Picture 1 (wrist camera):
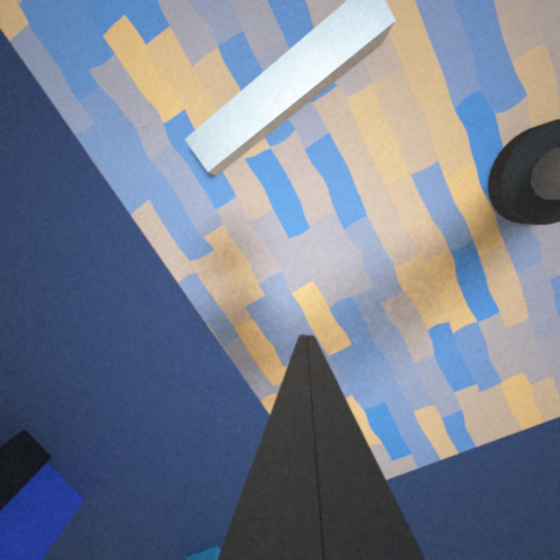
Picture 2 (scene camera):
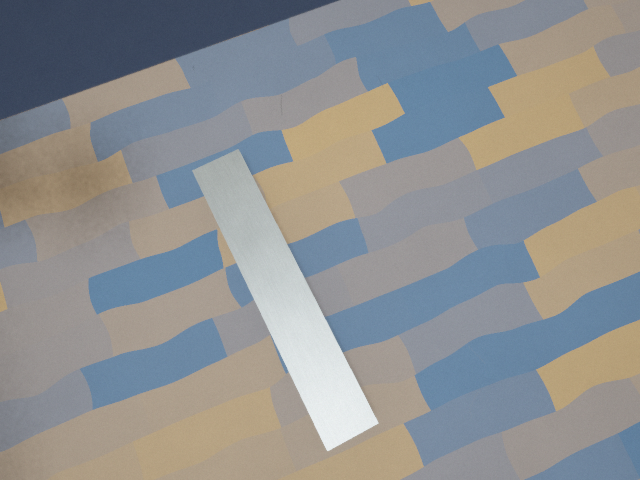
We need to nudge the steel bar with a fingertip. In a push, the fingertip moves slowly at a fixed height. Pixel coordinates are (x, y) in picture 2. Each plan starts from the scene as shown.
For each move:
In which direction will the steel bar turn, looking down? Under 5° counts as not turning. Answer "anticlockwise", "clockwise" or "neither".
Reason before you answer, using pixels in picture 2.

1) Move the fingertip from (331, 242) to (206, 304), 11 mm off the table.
Center of mass: (281, 292)
Looking along the push, its line passes 15 mm right of the center of mass.
Pushing on the right turns it counterclockwise.
Answer: anticlockwise

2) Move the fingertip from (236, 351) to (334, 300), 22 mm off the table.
Center of mass: (281, 292)
Looking along the push, its line passes 20 mm right of the center of mass.
Pushing on the right turns it counterclockwise.
Answer: anticlockwise
